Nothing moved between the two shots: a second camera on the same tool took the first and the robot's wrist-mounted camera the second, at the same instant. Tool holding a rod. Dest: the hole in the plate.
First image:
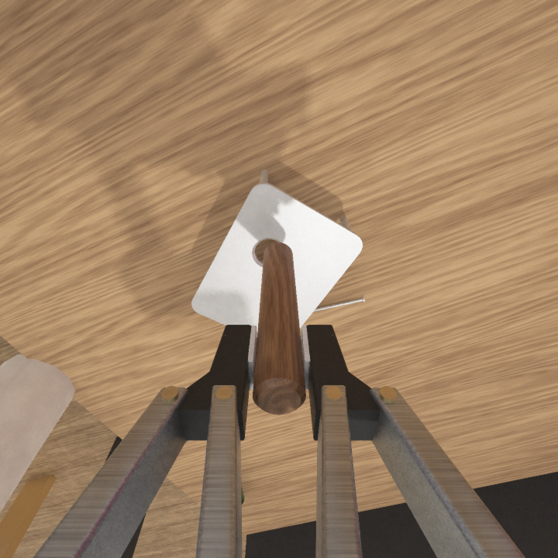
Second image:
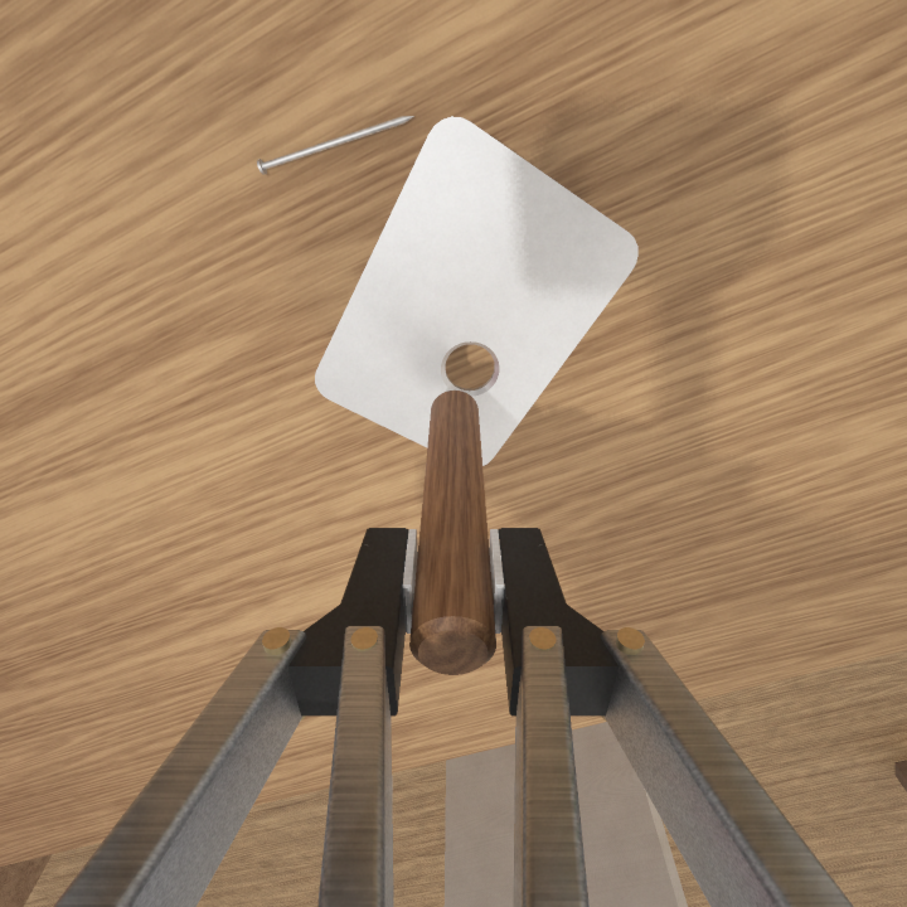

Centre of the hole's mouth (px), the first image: (269, 253)
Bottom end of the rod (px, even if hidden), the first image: (278, 254)
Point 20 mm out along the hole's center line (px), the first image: (268, 269)
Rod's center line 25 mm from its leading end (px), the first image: (278, 276)
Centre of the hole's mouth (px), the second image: (470, 369)
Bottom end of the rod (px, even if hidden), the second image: (454, 409)
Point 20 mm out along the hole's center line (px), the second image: (471, 393)
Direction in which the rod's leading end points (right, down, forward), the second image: [0.01, -0.53, 0.85]
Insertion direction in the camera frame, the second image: [0.00, -0.53, 0.85]
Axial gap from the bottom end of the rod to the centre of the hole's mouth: 16.7 mm
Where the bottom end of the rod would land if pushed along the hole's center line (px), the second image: (454, 389)
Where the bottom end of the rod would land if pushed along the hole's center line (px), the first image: (278, 242)
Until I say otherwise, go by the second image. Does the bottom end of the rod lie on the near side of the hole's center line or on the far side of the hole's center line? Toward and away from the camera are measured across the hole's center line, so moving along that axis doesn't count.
Far side
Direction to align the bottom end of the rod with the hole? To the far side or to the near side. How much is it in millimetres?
7.7 mm to the near side
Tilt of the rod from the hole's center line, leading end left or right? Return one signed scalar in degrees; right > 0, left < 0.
0.3
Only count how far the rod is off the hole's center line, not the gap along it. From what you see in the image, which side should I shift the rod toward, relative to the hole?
The right
